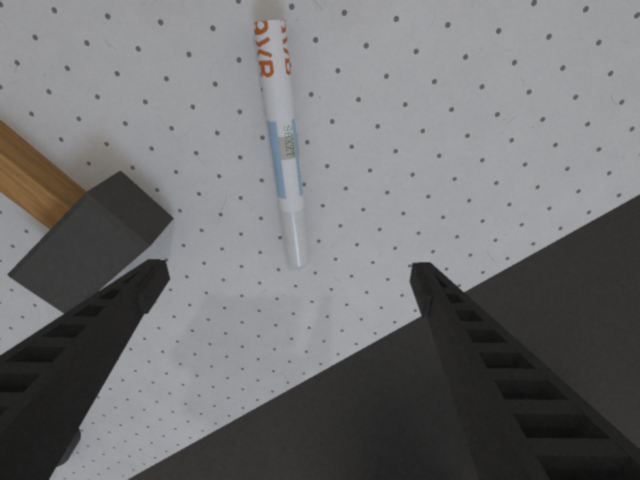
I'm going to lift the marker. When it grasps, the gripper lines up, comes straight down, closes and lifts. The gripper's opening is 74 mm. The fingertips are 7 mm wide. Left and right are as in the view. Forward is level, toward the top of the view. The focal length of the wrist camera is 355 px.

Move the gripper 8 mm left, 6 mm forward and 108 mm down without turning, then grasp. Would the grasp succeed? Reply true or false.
false

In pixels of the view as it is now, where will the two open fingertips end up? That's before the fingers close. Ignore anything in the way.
(226, 153) and (357, 154)
